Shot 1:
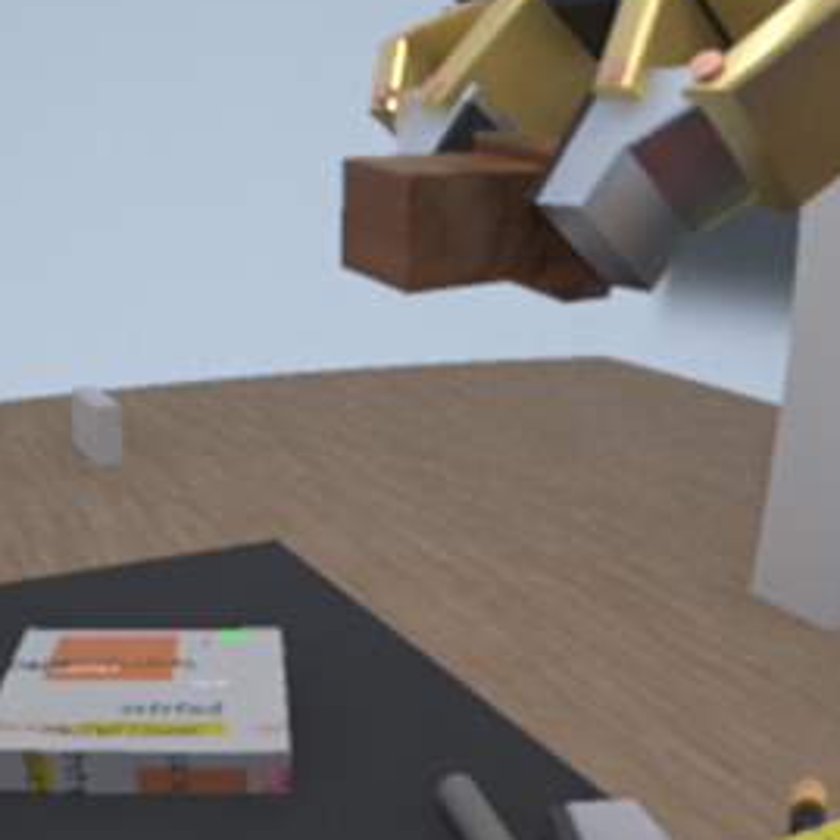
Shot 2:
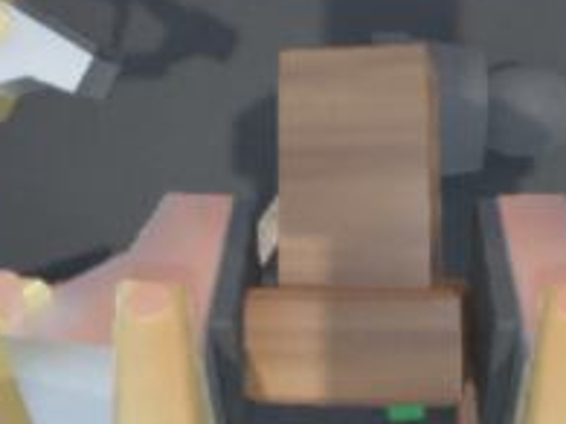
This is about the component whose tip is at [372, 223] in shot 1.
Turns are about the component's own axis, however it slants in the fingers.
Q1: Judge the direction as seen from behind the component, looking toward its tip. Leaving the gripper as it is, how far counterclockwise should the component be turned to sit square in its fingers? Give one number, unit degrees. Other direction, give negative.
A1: -8.9
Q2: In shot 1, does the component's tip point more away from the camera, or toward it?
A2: Toward
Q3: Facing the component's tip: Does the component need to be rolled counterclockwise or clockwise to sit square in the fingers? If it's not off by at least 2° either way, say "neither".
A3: Counterclockwise
